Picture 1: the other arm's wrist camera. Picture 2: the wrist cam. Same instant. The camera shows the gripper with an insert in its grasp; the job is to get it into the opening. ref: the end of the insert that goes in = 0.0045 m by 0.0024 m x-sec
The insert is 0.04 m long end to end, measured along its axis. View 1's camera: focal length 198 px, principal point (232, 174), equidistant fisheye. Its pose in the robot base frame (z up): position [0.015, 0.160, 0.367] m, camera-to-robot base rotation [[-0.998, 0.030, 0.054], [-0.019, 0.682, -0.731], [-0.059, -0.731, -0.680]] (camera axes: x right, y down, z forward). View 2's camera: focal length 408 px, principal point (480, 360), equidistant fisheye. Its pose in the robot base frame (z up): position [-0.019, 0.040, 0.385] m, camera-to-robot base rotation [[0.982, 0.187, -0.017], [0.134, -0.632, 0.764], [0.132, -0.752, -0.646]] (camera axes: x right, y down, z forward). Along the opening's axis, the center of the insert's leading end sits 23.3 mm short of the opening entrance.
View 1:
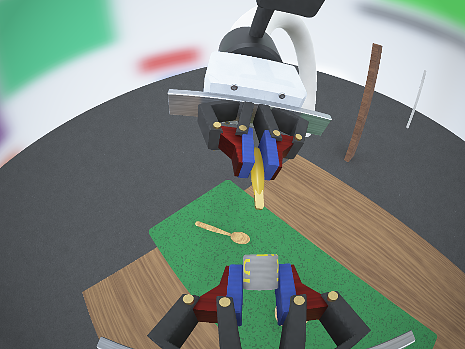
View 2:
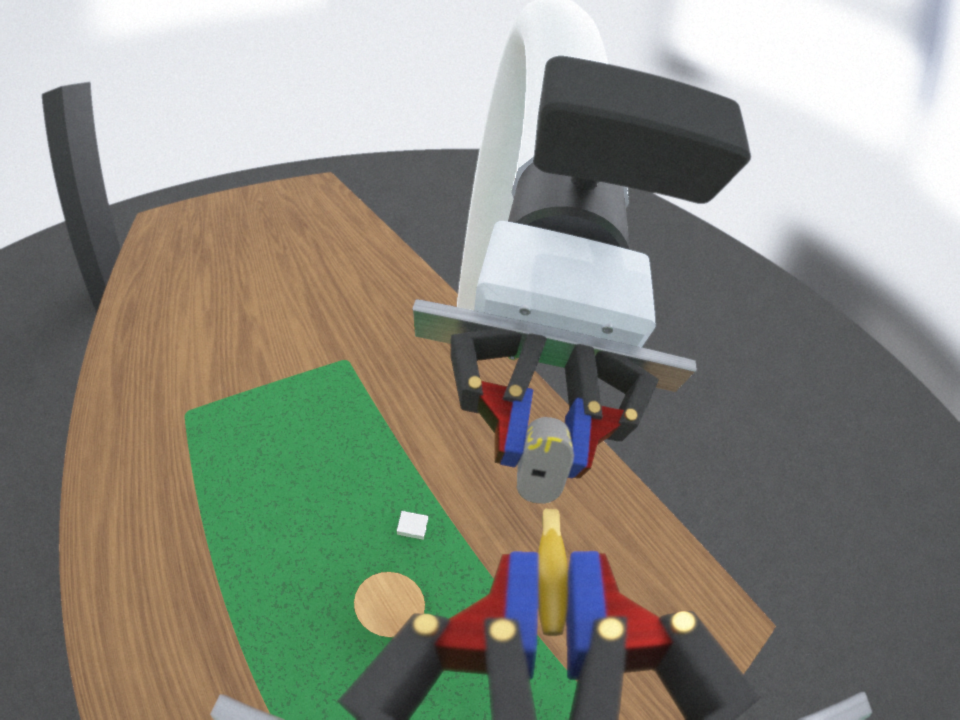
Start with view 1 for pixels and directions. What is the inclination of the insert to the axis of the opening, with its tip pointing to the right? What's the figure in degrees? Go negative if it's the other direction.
+1.4
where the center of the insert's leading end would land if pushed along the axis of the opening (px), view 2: (547, 468)

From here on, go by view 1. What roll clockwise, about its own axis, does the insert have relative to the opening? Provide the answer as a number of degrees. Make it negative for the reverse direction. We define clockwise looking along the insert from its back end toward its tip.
-10.3

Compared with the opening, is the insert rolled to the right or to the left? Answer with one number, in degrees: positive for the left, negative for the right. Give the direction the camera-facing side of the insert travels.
-10.3
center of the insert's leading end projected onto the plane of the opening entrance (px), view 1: (259, 254)

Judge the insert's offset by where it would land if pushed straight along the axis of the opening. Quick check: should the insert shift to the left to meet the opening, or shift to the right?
It should shift to the right.

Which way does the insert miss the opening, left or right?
left
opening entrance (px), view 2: (538, 473)
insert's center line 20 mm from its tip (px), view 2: (552, 566)
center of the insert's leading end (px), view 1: (259, 209)

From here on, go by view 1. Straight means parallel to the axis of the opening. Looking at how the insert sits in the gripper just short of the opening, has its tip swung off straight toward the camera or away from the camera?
Its tip has swung 7.6° toward the camera.

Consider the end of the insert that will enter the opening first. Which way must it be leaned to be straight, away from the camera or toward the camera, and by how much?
Away from the camera, 7.6°
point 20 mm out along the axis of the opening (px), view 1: (263, 216)
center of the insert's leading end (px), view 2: (550, 510)

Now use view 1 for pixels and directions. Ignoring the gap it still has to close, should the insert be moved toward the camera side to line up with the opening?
No

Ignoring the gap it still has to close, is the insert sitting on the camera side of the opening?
Yes
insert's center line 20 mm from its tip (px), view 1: (257, 175)
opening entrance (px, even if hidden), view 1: (264, 254)
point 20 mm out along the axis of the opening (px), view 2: (540, 509)

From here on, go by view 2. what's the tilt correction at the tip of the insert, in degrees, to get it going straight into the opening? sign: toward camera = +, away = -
-7.6°

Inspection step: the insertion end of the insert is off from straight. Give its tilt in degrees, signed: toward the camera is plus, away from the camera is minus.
7.6°

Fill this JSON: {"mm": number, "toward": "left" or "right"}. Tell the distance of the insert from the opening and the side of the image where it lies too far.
{"mm": 3.0, "toward": "right"}

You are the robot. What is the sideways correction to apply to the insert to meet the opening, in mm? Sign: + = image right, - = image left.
-3.0 mm
